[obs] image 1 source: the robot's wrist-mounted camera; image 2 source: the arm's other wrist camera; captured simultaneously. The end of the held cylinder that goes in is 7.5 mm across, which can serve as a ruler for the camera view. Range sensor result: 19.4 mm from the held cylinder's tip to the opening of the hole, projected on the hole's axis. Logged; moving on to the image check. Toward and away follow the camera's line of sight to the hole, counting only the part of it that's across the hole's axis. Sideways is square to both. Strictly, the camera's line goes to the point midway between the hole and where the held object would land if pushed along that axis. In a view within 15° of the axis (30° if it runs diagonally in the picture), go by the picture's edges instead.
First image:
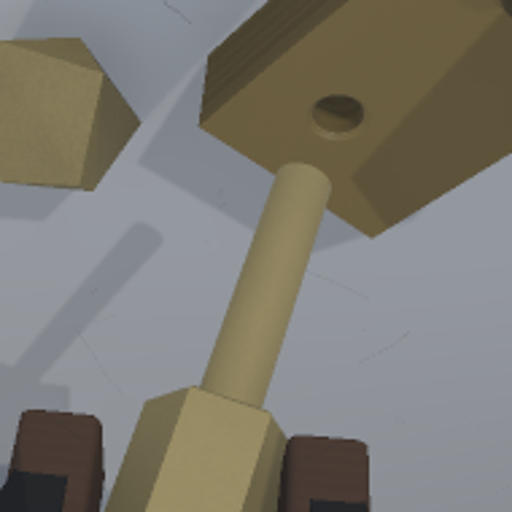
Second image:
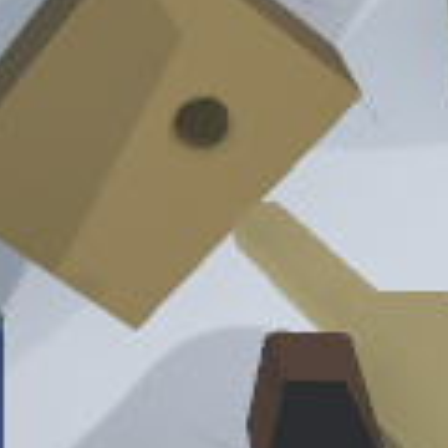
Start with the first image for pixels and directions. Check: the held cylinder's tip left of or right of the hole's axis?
left
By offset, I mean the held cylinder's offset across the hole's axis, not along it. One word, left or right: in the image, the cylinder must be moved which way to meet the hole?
right
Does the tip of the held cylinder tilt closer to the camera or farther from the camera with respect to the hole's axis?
closer
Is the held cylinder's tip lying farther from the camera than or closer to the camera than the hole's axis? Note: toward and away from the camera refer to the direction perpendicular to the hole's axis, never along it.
closer
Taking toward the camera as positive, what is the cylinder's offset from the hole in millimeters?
6.1 mm
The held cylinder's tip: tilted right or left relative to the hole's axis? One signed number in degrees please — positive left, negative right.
-13.6
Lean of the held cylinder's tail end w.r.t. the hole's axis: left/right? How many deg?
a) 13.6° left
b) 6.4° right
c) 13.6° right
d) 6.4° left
a
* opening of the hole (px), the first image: (338, 118)
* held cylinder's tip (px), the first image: (303, 182)
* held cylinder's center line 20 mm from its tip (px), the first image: (261, 307)
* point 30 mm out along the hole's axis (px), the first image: (340, 275)
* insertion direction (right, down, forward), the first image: [0.06, -0.86, 0.50]
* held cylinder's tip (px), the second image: (261, 228)
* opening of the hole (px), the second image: (202, 126)
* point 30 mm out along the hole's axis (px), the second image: (233, 229)
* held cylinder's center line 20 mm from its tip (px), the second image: (330, 294)
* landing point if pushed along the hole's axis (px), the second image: (239, 163)
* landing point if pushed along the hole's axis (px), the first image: (305, 87)
